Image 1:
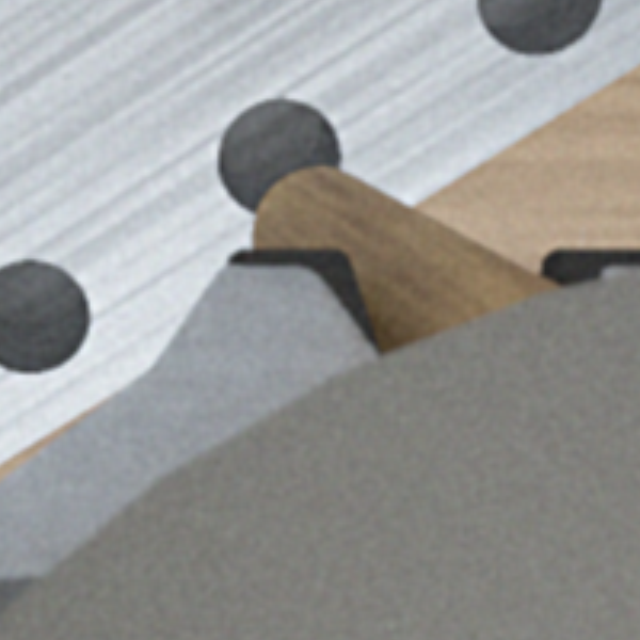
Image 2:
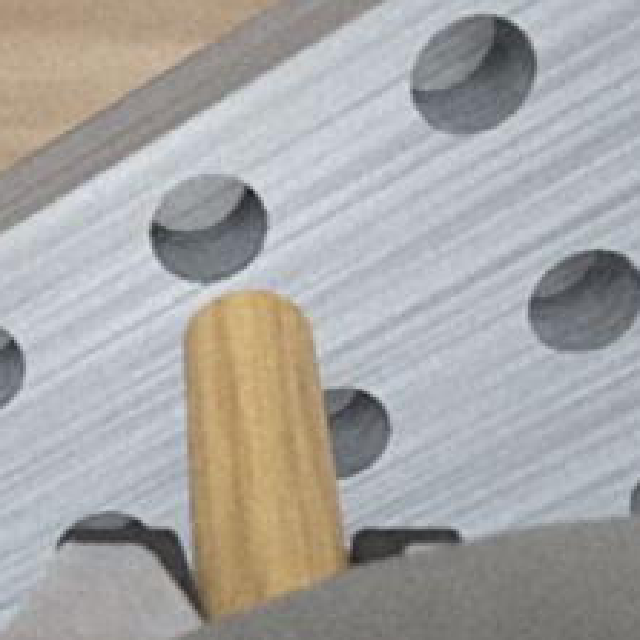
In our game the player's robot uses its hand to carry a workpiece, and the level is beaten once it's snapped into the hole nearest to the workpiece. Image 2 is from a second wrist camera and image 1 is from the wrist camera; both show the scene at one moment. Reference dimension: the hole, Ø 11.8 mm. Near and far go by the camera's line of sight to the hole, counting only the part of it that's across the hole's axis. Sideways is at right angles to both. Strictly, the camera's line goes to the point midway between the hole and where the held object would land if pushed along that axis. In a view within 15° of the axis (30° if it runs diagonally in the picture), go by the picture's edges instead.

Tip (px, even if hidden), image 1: (315, 232)
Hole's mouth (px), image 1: (279, 159)
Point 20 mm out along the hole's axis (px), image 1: (308, 222)
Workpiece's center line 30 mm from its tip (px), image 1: (423, 309)
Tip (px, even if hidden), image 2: (246, 335)
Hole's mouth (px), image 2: (208, 229)
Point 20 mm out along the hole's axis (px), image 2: (241, 318)
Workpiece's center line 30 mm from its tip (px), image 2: (270, 566)
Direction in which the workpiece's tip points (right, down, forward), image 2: [0.08, -0.63, 0.77]
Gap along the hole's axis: 23 mm
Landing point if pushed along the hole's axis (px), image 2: (207, 231)
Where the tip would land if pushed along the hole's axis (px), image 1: (280, 157)
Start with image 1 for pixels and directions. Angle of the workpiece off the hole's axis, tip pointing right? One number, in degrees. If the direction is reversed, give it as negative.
-8.1
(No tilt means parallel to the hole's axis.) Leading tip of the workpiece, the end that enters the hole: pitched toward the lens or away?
Away
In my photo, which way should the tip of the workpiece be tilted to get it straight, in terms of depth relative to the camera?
Toward the camera
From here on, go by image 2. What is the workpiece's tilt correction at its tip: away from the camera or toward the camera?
The tip needs 5.1° away from the camera.
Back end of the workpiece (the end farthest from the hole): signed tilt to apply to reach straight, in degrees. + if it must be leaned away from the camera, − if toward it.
-5.1°
